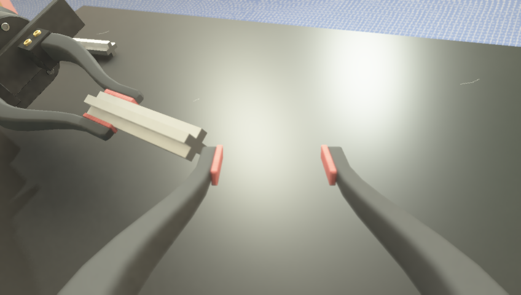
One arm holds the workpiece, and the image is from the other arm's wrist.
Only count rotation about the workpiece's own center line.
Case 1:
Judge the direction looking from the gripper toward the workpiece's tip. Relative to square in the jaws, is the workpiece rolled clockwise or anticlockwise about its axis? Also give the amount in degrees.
clockwise, 12 degrees
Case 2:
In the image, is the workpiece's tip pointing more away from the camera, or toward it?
toward
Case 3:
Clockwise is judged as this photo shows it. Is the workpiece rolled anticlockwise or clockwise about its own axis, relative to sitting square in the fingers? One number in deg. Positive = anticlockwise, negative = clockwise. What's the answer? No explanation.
12
